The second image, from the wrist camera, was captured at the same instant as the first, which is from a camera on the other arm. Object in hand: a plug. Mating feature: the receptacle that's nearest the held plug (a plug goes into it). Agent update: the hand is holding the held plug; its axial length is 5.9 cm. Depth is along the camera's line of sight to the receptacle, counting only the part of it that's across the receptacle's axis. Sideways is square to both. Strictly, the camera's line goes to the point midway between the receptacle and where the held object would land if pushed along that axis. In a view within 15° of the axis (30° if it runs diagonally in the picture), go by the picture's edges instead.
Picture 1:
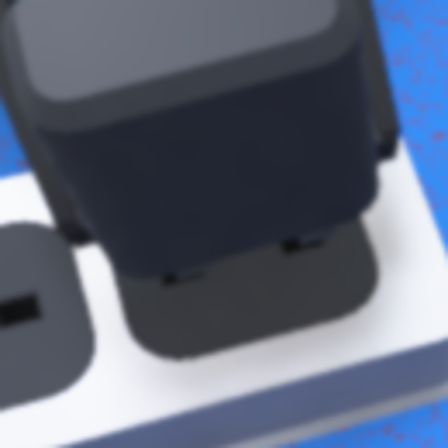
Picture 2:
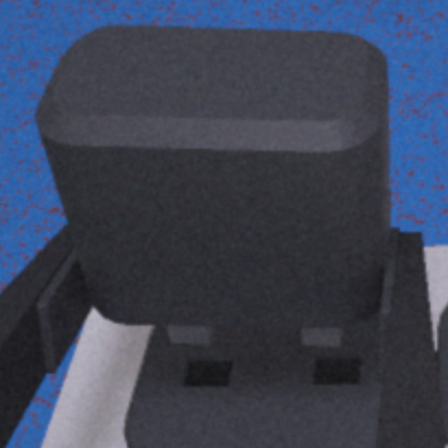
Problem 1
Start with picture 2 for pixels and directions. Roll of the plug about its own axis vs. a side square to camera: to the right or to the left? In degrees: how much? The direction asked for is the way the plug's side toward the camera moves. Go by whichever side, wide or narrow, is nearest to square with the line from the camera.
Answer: left, 16 deg
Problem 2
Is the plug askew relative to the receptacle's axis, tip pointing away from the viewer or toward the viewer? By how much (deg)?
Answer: away, 1 deg
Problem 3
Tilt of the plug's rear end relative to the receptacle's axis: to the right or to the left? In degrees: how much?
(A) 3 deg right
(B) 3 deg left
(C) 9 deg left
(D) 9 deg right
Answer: A
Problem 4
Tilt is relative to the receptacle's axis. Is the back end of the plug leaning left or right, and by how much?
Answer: Right, 3°
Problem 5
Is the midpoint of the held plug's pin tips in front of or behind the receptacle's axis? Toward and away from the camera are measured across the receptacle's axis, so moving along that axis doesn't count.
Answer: behind
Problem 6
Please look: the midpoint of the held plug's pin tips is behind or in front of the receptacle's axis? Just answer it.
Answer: behind
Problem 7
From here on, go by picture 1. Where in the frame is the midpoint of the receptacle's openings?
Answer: [241, 252]
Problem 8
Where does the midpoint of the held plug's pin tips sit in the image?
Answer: [255, 249]
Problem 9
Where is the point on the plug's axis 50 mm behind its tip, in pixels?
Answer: [192, 57]
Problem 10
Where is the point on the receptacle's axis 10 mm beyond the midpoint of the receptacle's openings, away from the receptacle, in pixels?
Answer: [234, 221]
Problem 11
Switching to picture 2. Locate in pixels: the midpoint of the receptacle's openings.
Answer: [272, 370]
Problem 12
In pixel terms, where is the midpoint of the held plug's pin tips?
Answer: [258, 336]
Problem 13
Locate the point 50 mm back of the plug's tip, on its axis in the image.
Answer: [224, 120]
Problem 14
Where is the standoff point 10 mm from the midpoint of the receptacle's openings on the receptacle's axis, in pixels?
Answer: [264, 335]
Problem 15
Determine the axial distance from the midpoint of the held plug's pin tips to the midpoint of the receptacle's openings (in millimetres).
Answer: 5.1 mm
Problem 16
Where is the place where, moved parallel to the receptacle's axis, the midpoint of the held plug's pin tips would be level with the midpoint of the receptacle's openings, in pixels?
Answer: [262, 354]
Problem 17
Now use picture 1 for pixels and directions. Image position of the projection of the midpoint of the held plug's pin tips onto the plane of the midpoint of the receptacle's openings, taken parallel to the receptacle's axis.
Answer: [258, 264]
